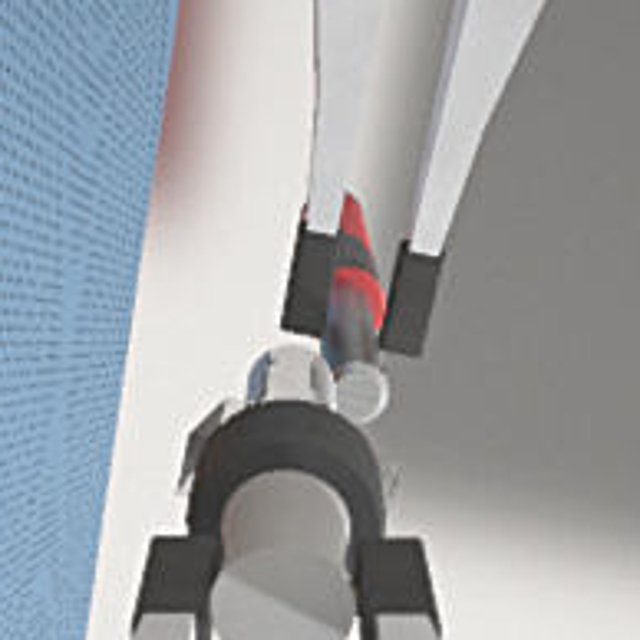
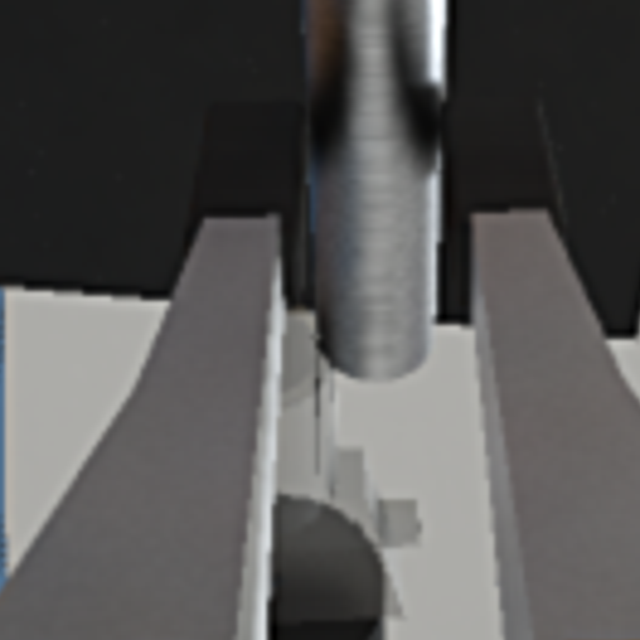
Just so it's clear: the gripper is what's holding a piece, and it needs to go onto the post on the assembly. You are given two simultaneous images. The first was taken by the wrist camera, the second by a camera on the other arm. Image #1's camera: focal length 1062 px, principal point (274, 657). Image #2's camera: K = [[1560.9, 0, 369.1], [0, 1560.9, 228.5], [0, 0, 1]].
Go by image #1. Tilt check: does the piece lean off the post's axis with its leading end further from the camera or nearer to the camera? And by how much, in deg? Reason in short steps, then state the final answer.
If it were straight, the piece would be seen about 20° from end-on
It's seen about 19° from end-on
Its tail end leans 20 - 19 = 1° nearer to the camera, so its leading end points further from the camera
Answer: 1° further

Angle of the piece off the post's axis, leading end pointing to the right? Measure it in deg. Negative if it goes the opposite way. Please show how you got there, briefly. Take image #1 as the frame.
Leading end at (290, 388)
50 mm back along its center line: (286, 491)
If it were straight, that would be at (290, 495)
The difference has a component of 2.9 px to the left
At about 6.17 px/mm, that's 2.9 / 6.17 = 0.5 mm
Its tail end leans asin(0.5 / 50) = 1° that way, so its leading end points to the right
Answer: 1

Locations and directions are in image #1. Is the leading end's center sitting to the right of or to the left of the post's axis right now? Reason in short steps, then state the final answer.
Leading end at (290, 388), post at (356, 396)
Gap along the axis ≈ 1.2 mm
Pushed straight on, it lands at (290, 385)
Its miss has a component of 64.7 px to the left
Scale that way ≈ 4.94 px/mm
Offset = 64.7 / 4.94 = 13.1 mm
Answer: Left

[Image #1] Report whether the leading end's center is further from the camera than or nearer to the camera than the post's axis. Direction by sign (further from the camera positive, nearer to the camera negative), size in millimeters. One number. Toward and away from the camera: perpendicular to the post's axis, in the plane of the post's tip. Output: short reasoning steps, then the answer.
Image #1: leading end at (290, 388), post at (356, 396)
Image #2: leading end at (257, 351), post at (375, 345)
Let g be the gap along the axis, d the offset away from image #1's camera, and s the offset to the right in image #1
s ≈ -13.1 mm
In image #1 it looks -3.8 mm out along the axis: 0.35 g + 0.93 d + 0.08 s = -3.8
In image #2 it looks 0.5 mm out along the axis: 0.65 g - 0.73 d + 0.21 s = 0.5
Solving: g = 1.2 mm, d = -3.4 mm
Answer: -3.4
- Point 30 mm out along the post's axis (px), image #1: (364, 455)
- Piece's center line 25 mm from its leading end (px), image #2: (266, 481)
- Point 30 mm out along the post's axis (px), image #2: (376, 498)
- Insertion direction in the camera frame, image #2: [-0.01, -0.70, -0.71]
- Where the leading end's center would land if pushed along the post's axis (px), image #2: (257, 344)
